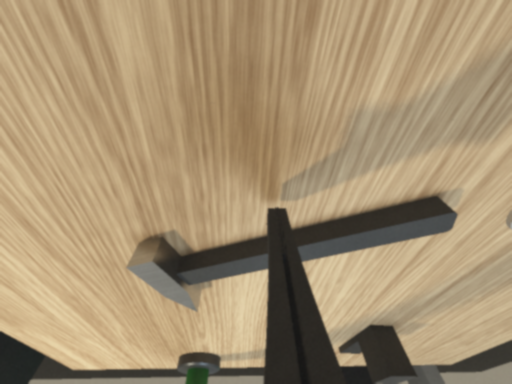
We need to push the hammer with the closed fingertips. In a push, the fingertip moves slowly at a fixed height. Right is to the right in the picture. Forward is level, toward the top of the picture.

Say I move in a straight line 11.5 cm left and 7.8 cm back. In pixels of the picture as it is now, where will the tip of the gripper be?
(156, 273)

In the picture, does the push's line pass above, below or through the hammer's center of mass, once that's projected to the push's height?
Above it

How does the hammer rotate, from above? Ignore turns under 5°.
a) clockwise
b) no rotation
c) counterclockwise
c

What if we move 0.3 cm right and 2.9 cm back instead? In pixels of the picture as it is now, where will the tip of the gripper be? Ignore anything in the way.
(277, 239)
